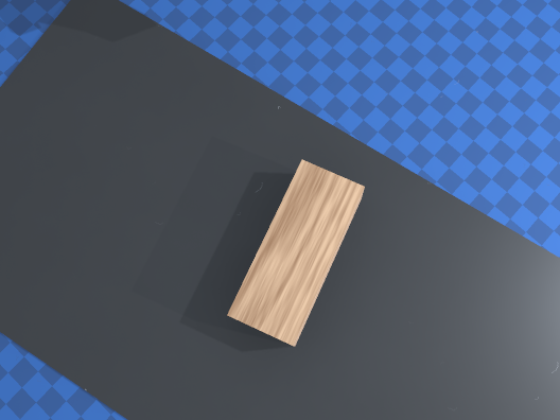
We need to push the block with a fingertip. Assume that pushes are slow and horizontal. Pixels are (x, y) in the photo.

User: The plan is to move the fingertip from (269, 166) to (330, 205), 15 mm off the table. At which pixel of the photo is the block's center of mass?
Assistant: (298, 253)

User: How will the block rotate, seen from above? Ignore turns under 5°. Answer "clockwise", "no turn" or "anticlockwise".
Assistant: clockwise
